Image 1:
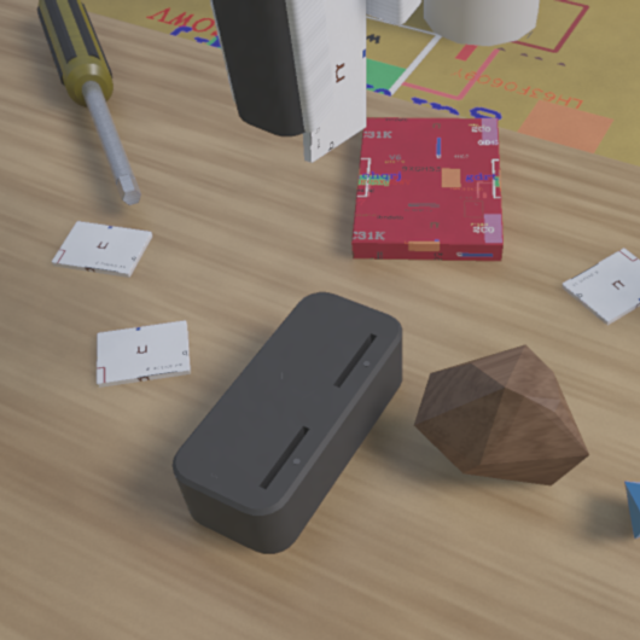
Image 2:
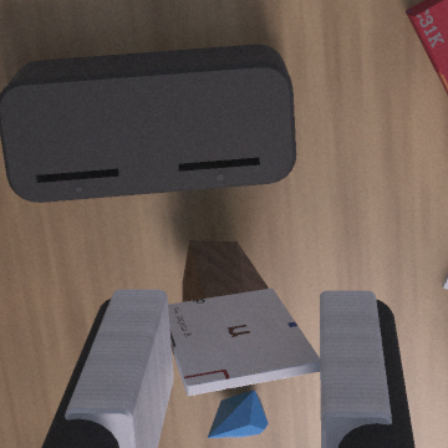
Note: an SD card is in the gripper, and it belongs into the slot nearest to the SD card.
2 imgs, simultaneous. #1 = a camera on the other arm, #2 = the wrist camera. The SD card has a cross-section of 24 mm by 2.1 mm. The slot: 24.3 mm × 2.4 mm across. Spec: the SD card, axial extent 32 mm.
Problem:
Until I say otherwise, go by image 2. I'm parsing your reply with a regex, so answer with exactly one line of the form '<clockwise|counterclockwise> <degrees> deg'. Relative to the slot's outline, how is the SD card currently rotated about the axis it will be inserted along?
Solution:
clockwise 1.7 deg
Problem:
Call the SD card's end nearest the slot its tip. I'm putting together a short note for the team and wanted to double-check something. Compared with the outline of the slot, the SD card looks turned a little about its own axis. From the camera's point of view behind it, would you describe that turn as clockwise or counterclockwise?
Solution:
Clockwise
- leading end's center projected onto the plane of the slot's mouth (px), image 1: (352, 363)
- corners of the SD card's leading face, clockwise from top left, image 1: (304, 161), (358, 125), (366, 127), (311, 163)
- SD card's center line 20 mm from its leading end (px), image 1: (333, 54)
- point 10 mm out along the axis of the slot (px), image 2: (219, 176)
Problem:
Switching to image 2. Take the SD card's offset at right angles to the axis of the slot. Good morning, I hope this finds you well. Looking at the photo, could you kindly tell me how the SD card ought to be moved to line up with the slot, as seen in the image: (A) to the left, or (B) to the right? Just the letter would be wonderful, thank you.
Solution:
B
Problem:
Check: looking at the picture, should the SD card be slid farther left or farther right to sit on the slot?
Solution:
Farther right
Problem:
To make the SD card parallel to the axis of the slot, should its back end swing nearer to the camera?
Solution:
no
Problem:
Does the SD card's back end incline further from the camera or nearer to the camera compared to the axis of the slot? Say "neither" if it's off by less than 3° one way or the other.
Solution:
nearer
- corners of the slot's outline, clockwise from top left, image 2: (177, 163), (259, 157), (259, 164), (178, 171)
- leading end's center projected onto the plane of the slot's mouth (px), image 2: (212, 164)
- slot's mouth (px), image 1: (355, 359)
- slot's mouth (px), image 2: (219, 164)
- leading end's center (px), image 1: (336, 143)
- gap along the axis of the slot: 79.0 mm
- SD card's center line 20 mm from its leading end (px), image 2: (239, 346)
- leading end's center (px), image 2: (216, 301)
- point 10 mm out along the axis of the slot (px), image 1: (354, 338)
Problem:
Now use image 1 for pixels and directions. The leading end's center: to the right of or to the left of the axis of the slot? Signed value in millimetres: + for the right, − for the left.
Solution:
-1.1
